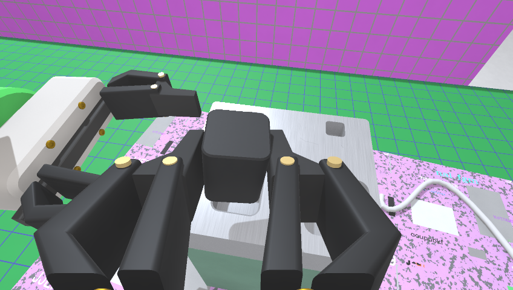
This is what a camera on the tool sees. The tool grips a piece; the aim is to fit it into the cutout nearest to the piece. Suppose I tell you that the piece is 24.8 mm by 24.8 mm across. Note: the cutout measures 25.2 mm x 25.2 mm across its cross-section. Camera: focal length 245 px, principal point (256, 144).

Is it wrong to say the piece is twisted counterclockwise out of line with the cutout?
No
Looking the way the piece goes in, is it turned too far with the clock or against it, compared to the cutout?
Against it
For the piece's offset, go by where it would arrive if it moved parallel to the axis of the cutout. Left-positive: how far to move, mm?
-2 mm
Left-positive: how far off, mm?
2 mm
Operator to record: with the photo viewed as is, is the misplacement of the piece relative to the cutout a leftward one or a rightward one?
Leftward
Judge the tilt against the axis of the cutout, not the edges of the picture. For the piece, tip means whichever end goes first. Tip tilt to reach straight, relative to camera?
3° away from the camera.
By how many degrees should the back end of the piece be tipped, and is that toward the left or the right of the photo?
8°, toward the left.
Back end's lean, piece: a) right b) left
a
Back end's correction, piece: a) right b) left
b
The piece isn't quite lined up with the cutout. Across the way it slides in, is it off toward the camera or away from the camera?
toward
